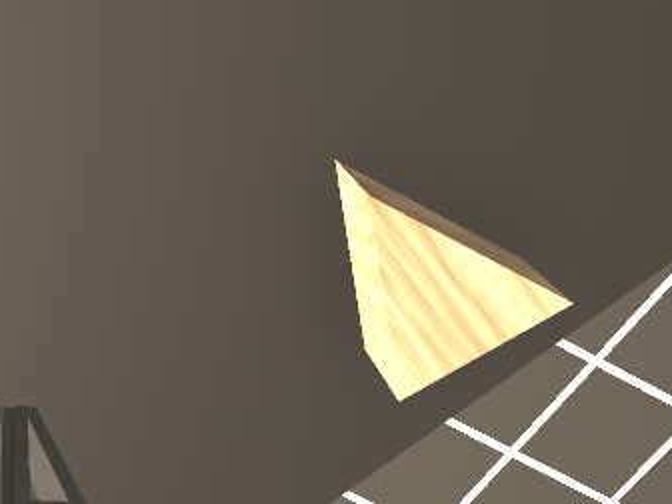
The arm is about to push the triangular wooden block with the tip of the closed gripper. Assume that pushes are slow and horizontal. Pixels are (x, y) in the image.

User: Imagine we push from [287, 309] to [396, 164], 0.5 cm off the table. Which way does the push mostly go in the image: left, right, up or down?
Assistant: up

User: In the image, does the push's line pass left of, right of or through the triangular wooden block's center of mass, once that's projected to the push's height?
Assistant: Left of it

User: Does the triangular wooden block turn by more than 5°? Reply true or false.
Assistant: true
